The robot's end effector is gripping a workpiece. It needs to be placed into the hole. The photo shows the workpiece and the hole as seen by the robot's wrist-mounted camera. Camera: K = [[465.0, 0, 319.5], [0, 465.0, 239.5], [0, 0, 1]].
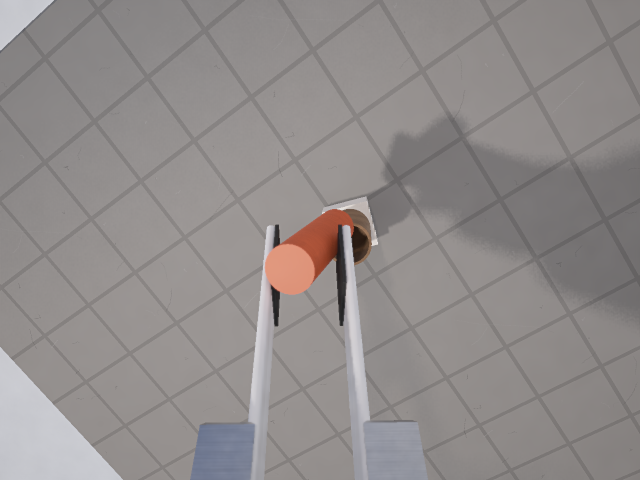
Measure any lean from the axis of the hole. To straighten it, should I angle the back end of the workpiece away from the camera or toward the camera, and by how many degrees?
Away from the camera, 2 degrees
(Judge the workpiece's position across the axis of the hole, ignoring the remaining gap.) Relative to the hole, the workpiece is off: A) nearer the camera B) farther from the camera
A
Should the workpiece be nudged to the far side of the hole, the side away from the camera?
Yes
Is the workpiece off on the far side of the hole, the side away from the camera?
No
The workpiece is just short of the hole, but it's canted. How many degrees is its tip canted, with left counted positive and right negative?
-10°
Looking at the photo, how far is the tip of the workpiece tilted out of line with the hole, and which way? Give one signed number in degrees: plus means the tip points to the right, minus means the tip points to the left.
10°
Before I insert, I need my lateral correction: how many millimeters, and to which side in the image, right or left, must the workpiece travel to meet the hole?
6.9 mm, right
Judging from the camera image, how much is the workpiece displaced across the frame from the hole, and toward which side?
6.9 mm toward the left
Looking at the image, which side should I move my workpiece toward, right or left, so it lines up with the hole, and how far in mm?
Right, 6.9 mm
